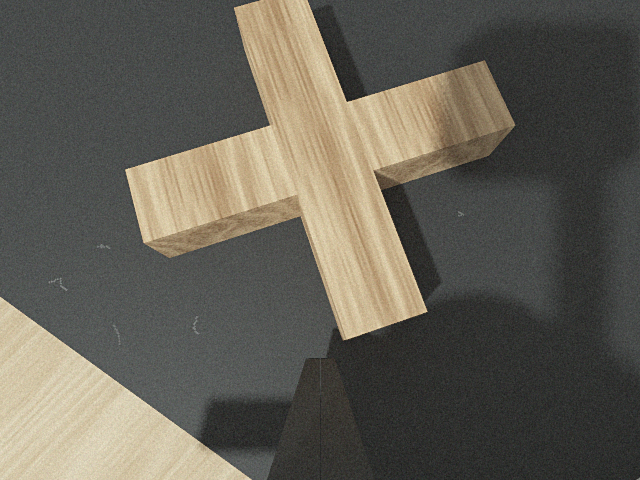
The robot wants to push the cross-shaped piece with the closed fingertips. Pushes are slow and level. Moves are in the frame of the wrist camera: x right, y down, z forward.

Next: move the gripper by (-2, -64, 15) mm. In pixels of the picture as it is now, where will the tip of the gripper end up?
(313, 137)

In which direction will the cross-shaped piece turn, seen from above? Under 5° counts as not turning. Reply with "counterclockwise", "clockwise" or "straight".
straight
